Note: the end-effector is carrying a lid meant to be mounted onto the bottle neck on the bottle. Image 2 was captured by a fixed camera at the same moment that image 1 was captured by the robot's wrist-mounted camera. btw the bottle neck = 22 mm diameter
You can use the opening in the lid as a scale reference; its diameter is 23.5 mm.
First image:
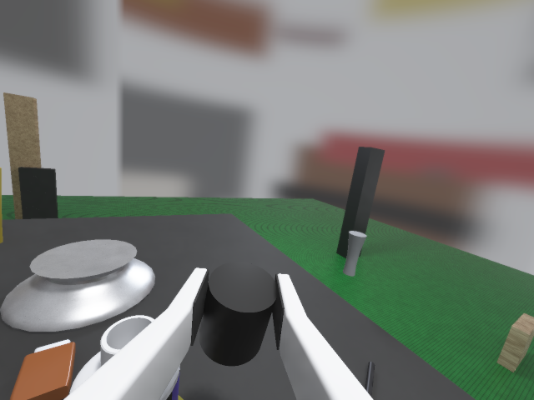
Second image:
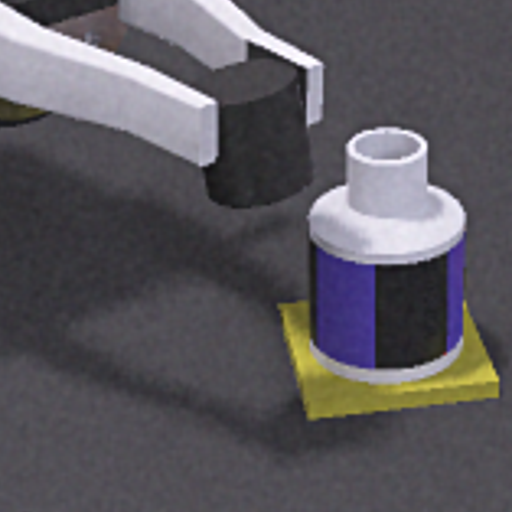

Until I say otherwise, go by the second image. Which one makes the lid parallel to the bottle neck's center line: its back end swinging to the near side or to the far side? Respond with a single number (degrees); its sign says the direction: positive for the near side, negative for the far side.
+2

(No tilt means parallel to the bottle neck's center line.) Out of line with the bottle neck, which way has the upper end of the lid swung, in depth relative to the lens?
Away from the lens

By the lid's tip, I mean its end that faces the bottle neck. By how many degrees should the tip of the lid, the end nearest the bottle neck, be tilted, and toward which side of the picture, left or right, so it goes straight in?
10° to the left

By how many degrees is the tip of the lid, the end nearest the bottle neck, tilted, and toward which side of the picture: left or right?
10° to the right

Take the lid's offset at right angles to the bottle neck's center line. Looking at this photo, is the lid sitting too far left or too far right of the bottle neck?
It's sitting too far left.

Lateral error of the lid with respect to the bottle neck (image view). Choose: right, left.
Left

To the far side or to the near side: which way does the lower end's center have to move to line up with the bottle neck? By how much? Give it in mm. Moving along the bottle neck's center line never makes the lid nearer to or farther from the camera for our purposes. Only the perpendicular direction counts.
far side, 29 mm
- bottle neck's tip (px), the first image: (131, 332)
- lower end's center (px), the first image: (231, 333)
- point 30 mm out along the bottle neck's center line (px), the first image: (131, 271)
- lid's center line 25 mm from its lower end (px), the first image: (242, 290)
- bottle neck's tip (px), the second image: (387, 145)
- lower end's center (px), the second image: (262, 183)
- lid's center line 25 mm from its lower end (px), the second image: (244, 94)
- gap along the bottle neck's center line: 4 mm
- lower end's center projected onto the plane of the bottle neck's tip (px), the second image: (262, 197)
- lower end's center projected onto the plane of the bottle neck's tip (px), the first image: (230, 341)

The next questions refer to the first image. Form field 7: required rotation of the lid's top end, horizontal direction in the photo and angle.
Left, 3°

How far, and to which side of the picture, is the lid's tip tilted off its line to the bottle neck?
3° to the left
